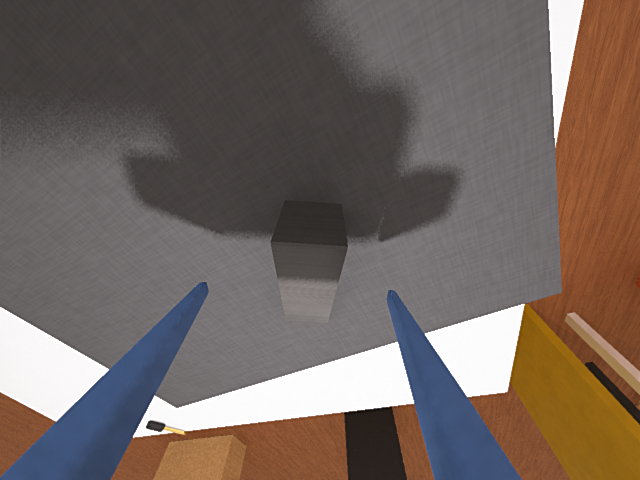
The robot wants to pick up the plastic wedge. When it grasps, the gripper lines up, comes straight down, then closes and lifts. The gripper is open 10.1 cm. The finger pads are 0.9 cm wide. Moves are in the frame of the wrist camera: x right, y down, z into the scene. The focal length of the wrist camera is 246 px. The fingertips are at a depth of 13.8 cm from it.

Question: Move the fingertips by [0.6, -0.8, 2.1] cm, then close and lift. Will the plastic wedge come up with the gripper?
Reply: Yes

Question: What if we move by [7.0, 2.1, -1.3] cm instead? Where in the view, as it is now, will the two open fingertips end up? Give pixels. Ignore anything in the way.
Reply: [334, 332] and [532, 340]

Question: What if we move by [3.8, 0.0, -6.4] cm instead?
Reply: [237, 327] and [570, 340]

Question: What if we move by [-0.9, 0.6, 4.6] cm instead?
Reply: [223, 283] and [358, 288]

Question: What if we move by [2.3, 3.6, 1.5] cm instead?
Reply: [256, 340] and [417, 346]

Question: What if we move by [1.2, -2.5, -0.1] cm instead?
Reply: [228, 243] and [409, 250]

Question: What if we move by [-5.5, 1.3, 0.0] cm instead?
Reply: [109, 309] and [289, 317]
